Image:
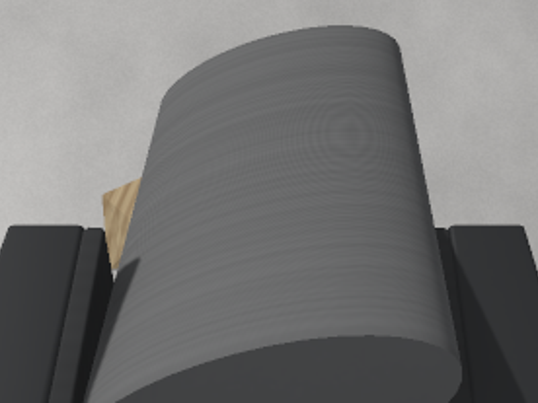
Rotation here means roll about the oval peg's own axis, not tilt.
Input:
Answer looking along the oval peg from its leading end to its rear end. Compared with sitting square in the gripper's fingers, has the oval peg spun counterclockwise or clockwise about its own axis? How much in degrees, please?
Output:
18 deg clockwise
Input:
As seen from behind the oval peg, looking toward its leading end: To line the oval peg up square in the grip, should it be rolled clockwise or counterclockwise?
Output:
Clockwise
